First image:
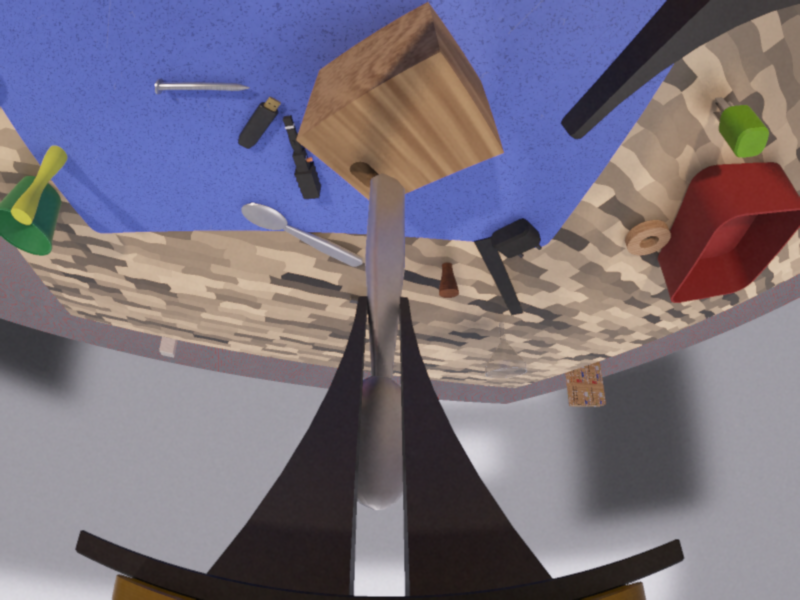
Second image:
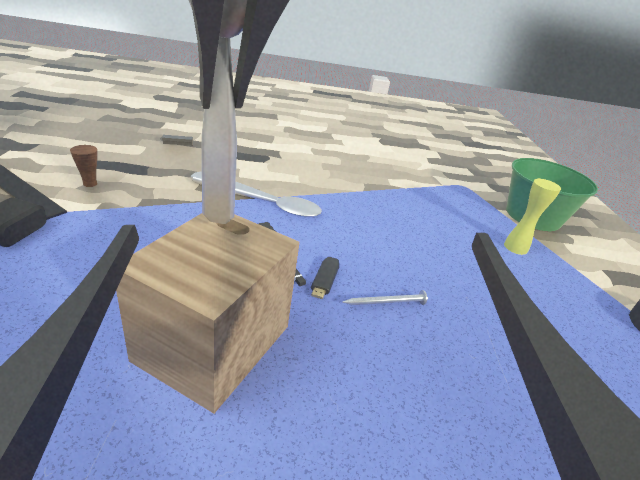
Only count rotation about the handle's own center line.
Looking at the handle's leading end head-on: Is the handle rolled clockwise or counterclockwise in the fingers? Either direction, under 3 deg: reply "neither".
counterclockwise
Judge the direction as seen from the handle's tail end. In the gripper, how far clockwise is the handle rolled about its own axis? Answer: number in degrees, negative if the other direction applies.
+31
